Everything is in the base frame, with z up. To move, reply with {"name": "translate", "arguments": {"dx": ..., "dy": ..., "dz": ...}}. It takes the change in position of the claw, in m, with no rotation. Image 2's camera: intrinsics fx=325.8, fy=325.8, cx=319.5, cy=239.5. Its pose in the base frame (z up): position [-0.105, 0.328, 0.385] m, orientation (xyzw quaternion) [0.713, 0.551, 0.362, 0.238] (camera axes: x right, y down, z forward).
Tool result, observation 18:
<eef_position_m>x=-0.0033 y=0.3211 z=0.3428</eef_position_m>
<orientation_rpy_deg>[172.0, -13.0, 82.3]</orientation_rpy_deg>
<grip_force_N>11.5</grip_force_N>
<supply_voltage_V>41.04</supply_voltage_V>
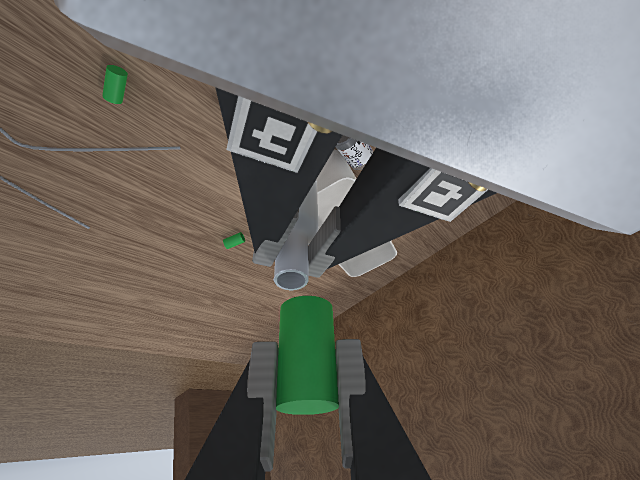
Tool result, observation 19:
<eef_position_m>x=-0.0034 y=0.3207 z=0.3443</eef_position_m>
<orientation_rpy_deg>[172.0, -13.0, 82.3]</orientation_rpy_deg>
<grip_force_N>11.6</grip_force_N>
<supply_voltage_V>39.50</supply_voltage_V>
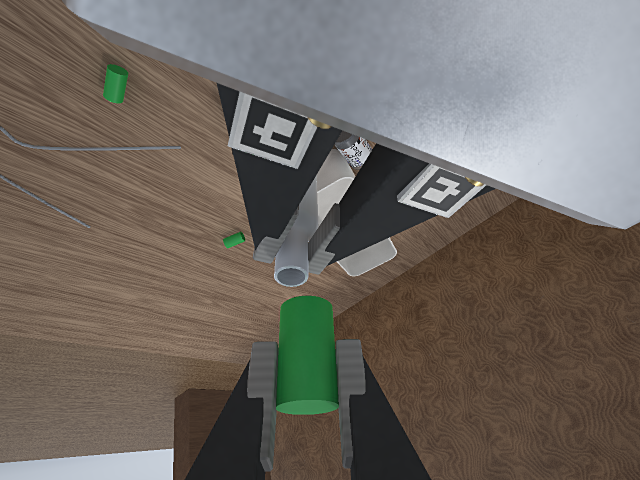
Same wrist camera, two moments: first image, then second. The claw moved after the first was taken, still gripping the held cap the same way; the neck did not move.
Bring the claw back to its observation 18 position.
{"name": "translate", "arguments": {"dx": 0.0001, "dy": 0.0004, "dz": -0.0015}}
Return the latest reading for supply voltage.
39.50 V
